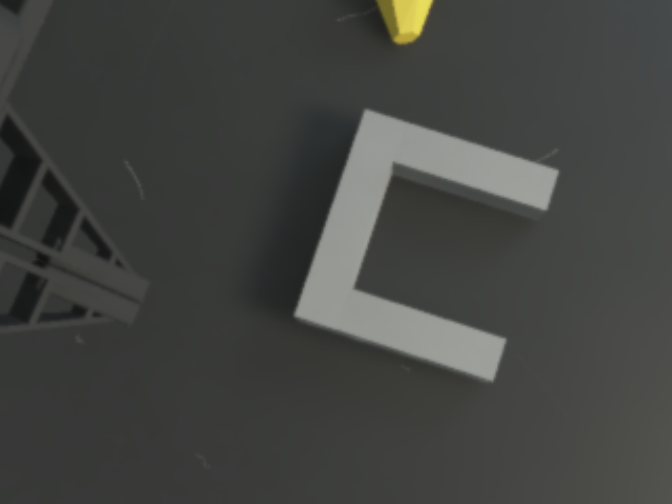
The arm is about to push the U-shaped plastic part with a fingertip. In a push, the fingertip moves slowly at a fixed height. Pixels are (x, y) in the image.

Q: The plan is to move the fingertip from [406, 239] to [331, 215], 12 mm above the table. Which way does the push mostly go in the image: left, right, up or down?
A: left

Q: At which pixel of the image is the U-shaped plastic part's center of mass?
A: [407, 240]

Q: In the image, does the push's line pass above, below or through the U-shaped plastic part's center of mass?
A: Through it

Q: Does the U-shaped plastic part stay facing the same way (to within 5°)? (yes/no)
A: yes
